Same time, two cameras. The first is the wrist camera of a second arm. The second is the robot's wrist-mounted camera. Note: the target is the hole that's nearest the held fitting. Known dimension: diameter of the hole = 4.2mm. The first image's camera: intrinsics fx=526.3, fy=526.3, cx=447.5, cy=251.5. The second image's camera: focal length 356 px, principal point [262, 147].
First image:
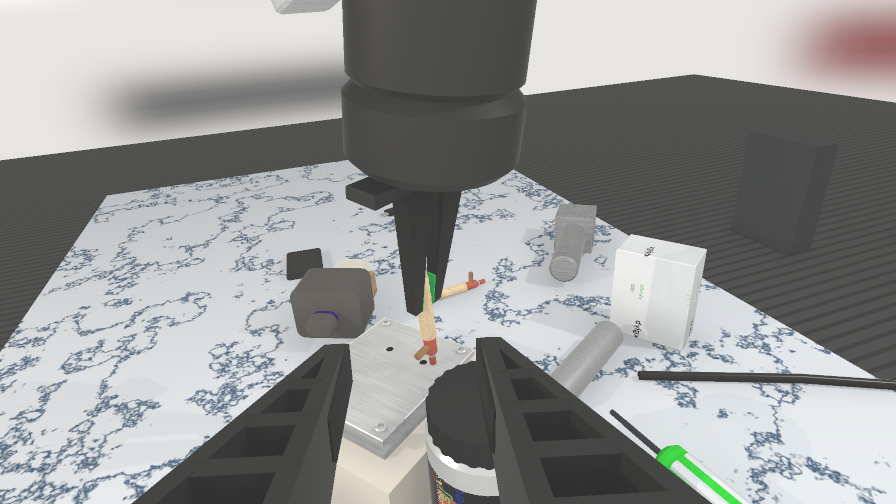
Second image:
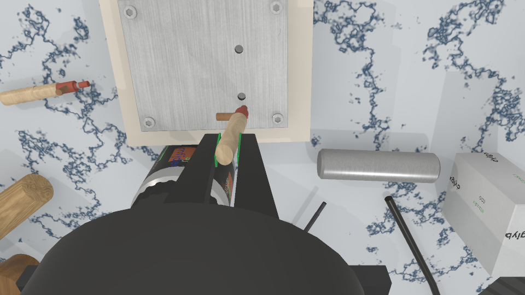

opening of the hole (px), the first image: [423, 362]
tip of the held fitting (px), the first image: [433, 363]
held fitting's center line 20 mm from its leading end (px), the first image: [428, 334]
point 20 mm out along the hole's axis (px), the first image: [420, 331]
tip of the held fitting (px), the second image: [244, 108]
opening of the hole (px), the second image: [241, 96]
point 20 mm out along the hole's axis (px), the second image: [239, 108]
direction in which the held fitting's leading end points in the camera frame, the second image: [0.09, -0.41, 0.91]
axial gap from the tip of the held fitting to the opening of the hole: 0.001 m
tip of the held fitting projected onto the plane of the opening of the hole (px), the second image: [244, 107]
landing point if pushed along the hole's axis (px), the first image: [433, 364]

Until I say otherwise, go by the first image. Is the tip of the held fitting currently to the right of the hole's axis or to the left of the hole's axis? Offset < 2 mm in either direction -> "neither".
right

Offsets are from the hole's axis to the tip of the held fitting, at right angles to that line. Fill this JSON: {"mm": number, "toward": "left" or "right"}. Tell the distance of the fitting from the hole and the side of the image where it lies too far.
{"mm": 5, "toward": "right"}

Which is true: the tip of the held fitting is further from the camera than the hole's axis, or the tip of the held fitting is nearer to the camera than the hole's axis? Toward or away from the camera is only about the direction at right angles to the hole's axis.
nearer

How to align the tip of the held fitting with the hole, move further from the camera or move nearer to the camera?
further

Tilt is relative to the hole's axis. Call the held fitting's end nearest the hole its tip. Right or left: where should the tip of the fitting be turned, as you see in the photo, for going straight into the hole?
left

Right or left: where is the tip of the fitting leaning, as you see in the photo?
right

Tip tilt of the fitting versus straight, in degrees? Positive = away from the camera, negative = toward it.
+4°

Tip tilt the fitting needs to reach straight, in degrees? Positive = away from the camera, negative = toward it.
-4°
